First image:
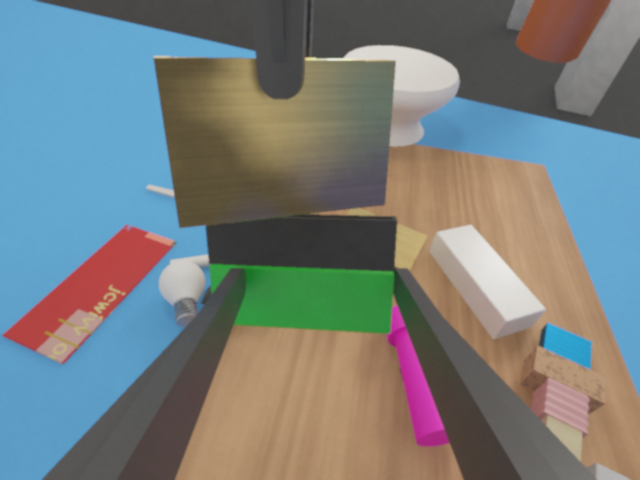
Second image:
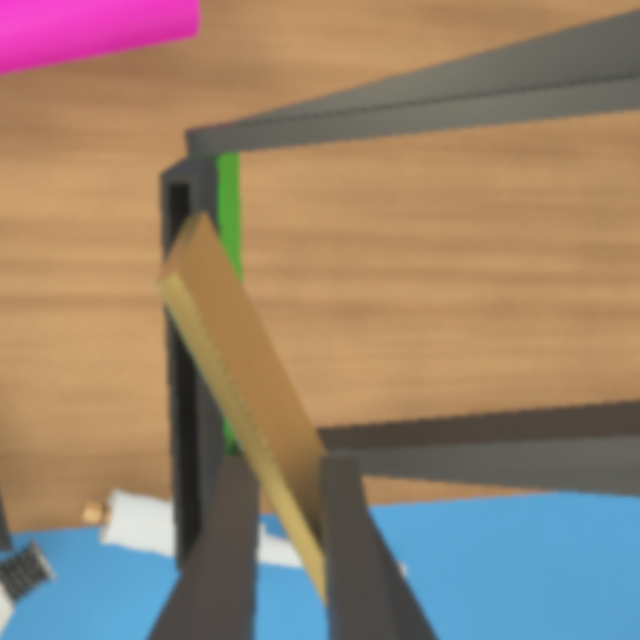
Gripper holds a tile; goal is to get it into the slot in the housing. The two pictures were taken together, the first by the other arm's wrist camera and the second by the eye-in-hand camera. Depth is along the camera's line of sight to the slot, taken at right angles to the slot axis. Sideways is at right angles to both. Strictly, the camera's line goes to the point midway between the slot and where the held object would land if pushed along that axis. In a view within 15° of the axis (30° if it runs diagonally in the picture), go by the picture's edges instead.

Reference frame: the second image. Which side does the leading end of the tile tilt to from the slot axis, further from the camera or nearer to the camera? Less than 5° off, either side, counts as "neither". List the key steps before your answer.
Leading end at (289, 398)
30 mm back along its center line: (290, 478)
If it were straight, that would be at (264, 481)
The difference has a component of 13.1 px nearer to the camera
At about 7.58 px/mm, that's 13.1 / 7.58 = 1.7 mm
Its rear end leans asin(1.7 / 30) = 3° that way, so its leading end points further from the camera
So: neither
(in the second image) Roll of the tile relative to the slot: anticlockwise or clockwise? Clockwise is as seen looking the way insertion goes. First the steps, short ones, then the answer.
Across its leading end, its midline runs from (281, 402) to (297, 394)
Matched to the slot, that would run from (280, 398) to (298, 398)
So it's rolled about 25° anticlockwise
So: anticlockwise
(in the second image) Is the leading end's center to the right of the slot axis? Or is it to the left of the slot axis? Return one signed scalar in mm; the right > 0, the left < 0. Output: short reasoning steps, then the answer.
Leading end at (289, 398), slot at (186, 383)
Gap along the axis ≈ 4.6 mm
Pushed straight in, it lands at (292, 388)
Its miss has a component of 99.2 px to the right
Scale that way ≈ 6.59 px/mm
Offset = 99.2 / 6.59 = 15.1 mm
So: 15.1
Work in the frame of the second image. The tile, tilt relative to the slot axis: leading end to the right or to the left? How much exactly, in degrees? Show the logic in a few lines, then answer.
Leading end at (289, 398)
30 mm back along its center line: (290, 478)
If it were straight, that would be at (264, 481)
The difference has a component of 22.0 px to the right
At about 8.25 px/mm, that's 22.0 / 8.25 = 2.7 mm
Its rear end leans asin(2.7 / 30) = 5° that way, so its leading end points to the left
So: left, 5°
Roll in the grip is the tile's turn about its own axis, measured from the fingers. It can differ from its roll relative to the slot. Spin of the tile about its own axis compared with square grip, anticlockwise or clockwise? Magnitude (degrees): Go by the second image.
anticlockwise, 25°
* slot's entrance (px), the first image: (299, 215)
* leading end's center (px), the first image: (289, 214)
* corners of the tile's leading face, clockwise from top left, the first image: (179, 225), (381, 202), (385, 205), (179, 228)
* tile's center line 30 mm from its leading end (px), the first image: (286, 106)
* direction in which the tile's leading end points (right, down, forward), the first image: [0.00, 0.92, 0.39]
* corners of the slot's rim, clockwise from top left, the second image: (167, 183), (190, 183), (203, 565), (182, 564)
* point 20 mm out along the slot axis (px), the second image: (158, 431)
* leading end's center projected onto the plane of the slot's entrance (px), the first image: (289, 229)
